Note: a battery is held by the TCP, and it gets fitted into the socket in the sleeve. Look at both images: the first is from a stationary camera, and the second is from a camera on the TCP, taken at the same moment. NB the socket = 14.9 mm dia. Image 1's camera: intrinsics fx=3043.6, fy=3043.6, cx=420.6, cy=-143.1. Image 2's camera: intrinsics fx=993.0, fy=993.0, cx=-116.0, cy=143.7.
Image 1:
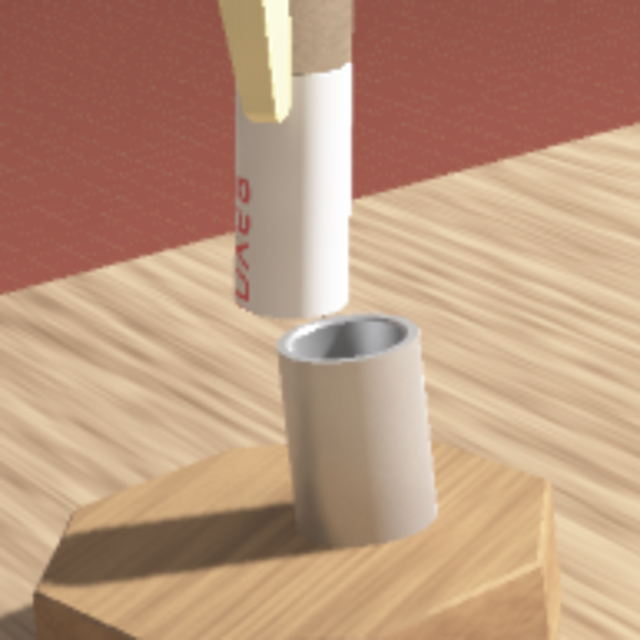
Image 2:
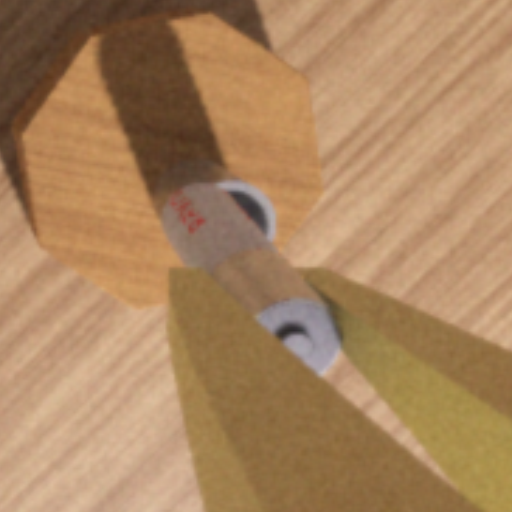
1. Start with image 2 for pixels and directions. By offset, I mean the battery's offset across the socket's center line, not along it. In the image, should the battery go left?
No
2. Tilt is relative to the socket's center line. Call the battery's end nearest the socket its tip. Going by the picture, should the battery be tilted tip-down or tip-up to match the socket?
tip-down
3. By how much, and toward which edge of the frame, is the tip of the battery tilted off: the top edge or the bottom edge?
7° toward the top edge
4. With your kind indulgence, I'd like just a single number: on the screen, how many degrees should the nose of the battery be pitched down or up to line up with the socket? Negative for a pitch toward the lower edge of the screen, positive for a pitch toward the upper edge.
-7°
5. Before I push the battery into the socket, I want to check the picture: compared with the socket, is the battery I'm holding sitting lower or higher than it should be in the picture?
higher
